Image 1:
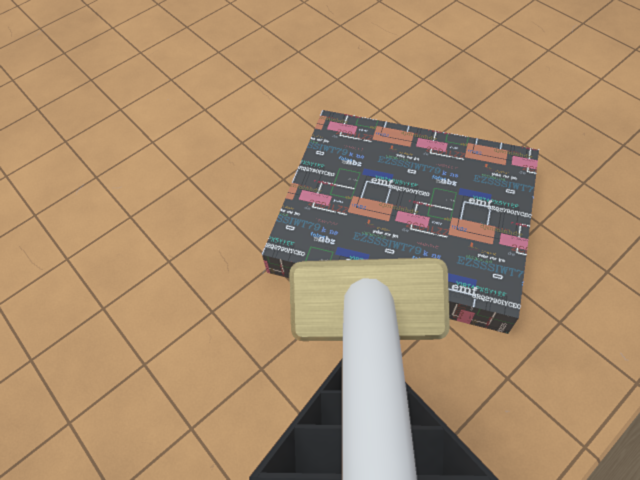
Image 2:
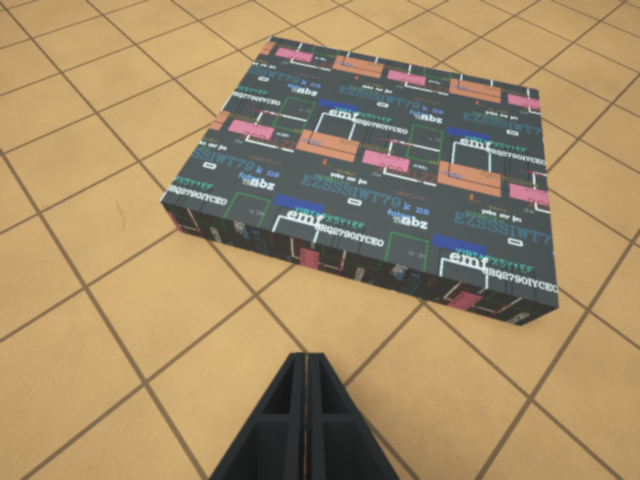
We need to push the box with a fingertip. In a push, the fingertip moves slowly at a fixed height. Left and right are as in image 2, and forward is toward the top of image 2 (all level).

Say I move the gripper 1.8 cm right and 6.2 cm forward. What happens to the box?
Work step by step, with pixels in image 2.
The push goes from (306, 373) to (354, 210).
In image 2, it goes mostly up.
The center of mass is at (373, 154).
The push's line passes through the center of mass.
Pushing up, through the center of mass, slides it with almost no turn.
Answer: It slides along with almost no turn.

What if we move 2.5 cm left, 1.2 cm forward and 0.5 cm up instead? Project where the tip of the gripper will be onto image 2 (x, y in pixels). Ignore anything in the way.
(226, 329)
